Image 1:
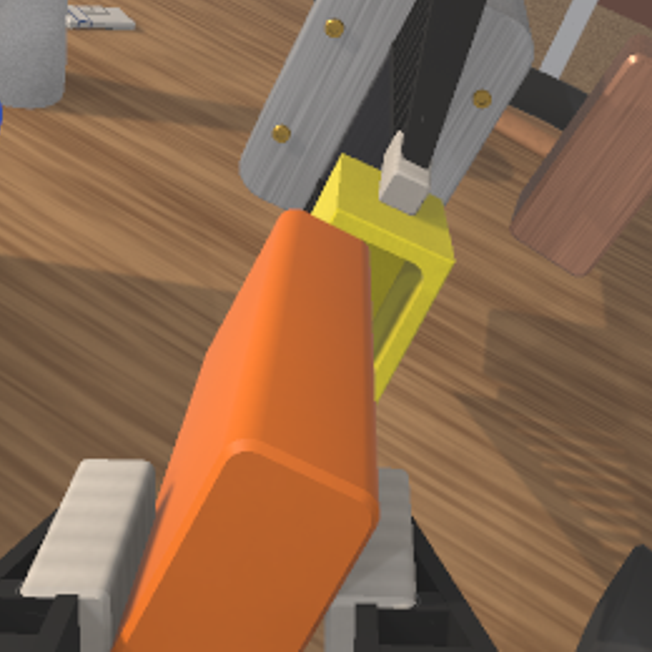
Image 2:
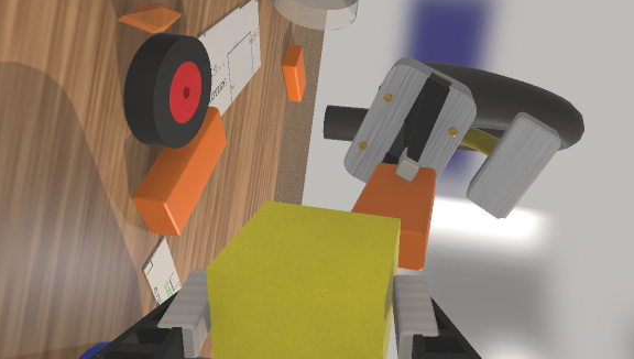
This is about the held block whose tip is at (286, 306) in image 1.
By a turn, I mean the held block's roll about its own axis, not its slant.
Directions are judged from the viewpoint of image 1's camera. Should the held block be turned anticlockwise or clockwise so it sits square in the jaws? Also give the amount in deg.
26° anticlockwise
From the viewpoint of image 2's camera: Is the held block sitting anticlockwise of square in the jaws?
Yes
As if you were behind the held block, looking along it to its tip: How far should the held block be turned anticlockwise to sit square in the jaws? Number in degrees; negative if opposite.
+26
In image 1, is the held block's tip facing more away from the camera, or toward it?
Away
